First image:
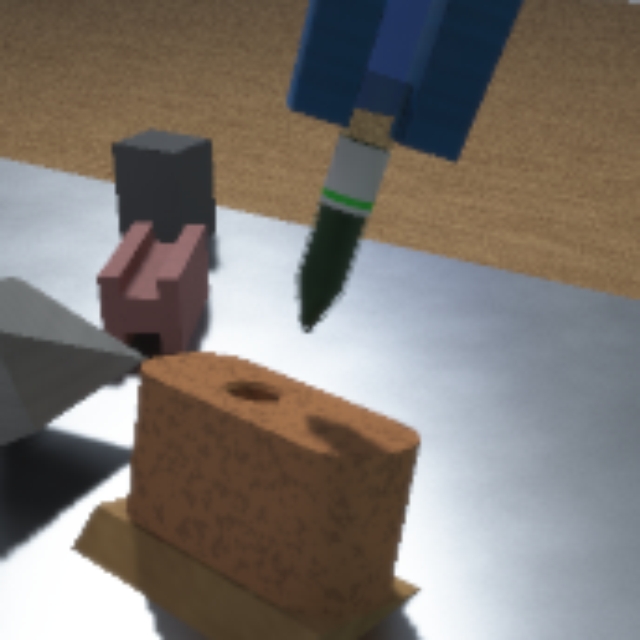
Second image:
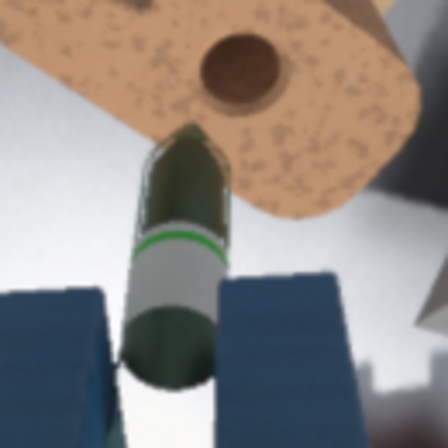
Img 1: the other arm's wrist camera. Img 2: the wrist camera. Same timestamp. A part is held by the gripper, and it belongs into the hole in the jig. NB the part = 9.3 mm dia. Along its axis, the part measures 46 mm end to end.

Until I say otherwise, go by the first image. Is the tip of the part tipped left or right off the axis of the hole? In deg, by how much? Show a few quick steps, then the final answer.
Tip at (305, 330)
30 mm back along its center line: (357, 168)
If it were straight, that would be at (331, 163)
The difference has a component of 26.9 px right
At about 5.77 px/mm, that's 26.9 / 5.77 = 4.7 mm
Its rear end leans asin(4.7 / 30) = 9° that way, so its tip points left
So: Left, 9°

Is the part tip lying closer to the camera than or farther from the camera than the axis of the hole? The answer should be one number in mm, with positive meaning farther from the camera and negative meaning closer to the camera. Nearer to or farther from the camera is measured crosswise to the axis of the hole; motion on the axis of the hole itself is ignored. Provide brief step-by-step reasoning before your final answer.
The first image: tip at (305, 330), hole at (254, 391)
The second image: tip at (190, 130), hole at (242, 73)
Let g be the gap along the axis, d the offset away from the first image's camera, and s the offset to the right in the first image
s ≈ 7.6 mm
In the first image it looks 12.1 mm out along the axis: 0.95 g + 0.31 d - 0.01 s = 12.1
In the second image it looks 4.3 mm out along the axis: 0.5 g + 0.84 d - 0.22 s = 4.3
Solving: g = 13.0 mm, d = -0.6 mm
So: -0.6

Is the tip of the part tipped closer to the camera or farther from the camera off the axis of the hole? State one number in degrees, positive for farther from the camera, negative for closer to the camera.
-1

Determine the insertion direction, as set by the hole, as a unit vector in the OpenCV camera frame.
[-0.14, 0.94, 0.32]

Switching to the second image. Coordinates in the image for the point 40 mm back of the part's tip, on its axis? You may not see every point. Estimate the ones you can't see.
(169, 396)

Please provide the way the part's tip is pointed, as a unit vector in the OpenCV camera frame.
[0.01, -0.38, 0.92]

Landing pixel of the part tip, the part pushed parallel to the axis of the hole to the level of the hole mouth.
(178, 74)

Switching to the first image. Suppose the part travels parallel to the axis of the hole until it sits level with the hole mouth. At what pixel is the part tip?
(295, 398)

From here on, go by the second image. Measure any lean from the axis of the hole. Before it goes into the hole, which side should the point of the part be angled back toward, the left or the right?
It should be angled back toward the left.

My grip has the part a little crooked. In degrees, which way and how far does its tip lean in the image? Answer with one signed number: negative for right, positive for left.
-9°
